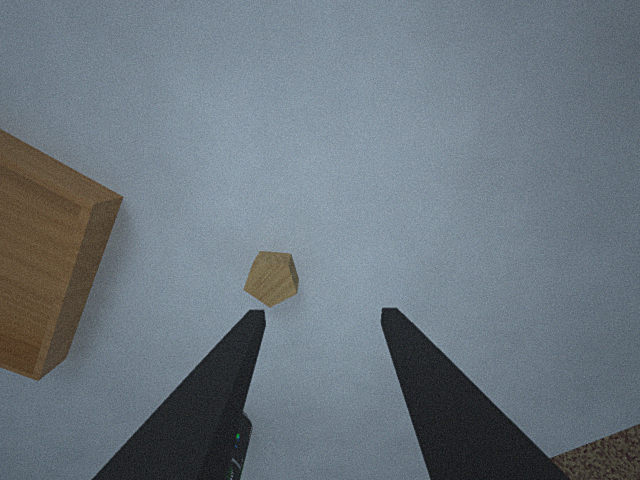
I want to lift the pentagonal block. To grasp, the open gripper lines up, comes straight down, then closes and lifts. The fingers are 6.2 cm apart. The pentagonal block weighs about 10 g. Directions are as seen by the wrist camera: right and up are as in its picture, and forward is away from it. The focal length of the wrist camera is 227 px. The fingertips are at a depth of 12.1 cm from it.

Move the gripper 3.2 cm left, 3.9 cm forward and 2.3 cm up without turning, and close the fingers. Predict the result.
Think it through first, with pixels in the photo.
Open fingertips: [233, 264] and [321, 263]
Their height above the table: 1.1 cm
Way in: clear.
The fingers overlap it by 0.8 cm from their tips.
Width at the pads: 3.0 cm
Once gripped, the pads press on it about 20° from head-on.
Weight: about 10 g
Center of mass: [272, 277], 1.2 cm horizontally from the middle of where it's gripped
The pads can hold that.
Answer: It's held firmly, and lifts cleanly.
